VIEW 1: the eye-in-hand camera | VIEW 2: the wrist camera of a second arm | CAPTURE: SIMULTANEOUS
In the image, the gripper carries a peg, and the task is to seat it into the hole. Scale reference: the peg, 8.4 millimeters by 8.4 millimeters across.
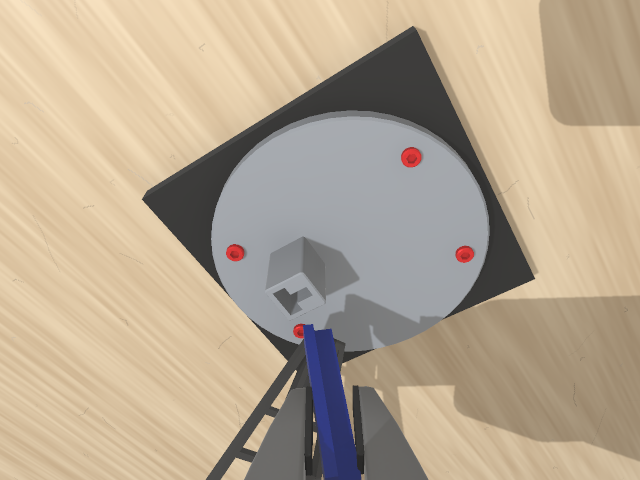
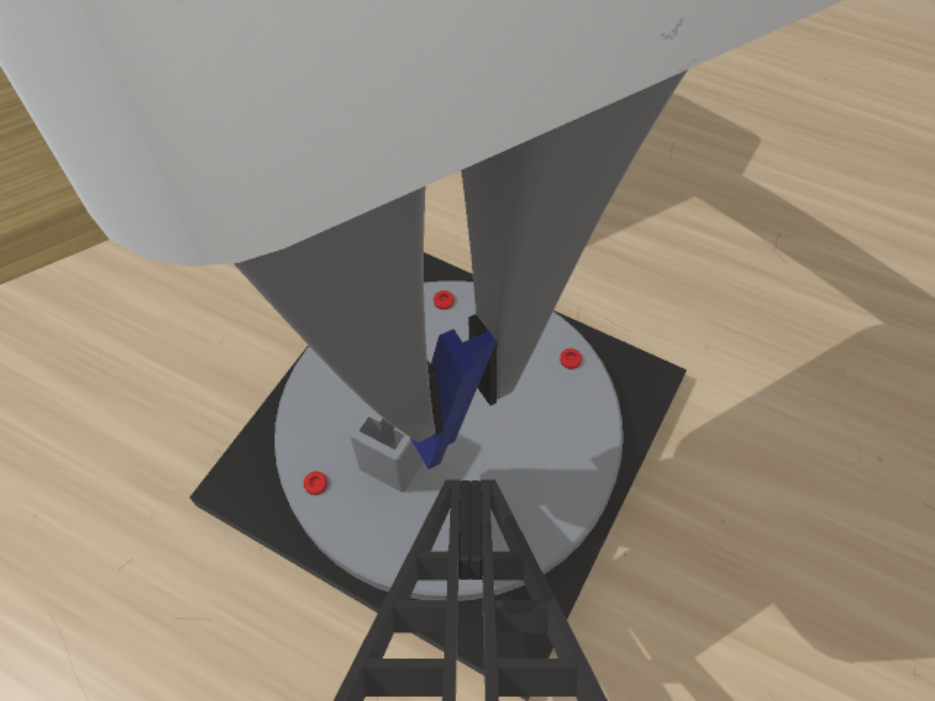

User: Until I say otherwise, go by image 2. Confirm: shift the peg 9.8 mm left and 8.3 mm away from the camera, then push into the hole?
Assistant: No. Tilt the peg's rear end 9 degrees left and 4 degrees away from the camera, pivoting on its tip. Twist it 30 degrees counterclockwise, as seen from its rear end. Then make that move, and push it straight in.
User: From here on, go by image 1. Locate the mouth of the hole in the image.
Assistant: [295, 297]
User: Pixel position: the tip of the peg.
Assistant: [317, 332]
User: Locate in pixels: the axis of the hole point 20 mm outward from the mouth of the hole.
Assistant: [292, 346]
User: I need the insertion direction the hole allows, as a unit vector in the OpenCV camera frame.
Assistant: [-0.01, -0.54, 0.84]
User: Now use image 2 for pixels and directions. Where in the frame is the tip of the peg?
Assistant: [435, 445]
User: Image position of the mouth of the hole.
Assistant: [388, 423]
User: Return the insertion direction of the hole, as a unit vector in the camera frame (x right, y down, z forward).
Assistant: [0.00, 0.52, 0.85]
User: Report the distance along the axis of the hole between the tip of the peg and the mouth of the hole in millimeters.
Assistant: 2.6 mm
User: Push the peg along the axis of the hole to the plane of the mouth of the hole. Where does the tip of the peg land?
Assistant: [436, 450]
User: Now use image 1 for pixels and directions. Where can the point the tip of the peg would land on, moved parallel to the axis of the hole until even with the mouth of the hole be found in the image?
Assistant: [317, 326]
